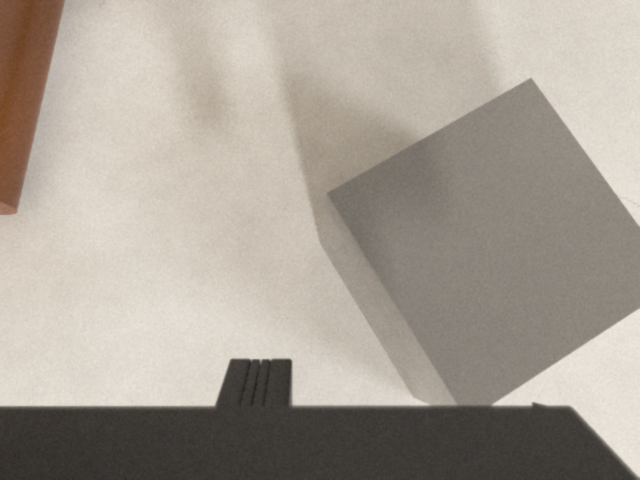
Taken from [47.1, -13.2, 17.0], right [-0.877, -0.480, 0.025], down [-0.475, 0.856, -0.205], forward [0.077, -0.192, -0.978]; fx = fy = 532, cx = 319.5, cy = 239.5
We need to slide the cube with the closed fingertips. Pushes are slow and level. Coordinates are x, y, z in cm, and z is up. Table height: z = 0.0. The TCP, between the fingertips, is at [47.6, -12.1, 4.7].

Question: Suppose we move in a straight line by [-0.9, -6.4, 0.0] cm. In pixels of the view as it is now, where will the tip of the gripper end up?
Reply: [423, 167]

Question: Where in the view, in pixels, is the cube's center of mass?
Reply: [464, 259]

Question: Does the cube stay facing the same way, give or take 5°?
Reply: No
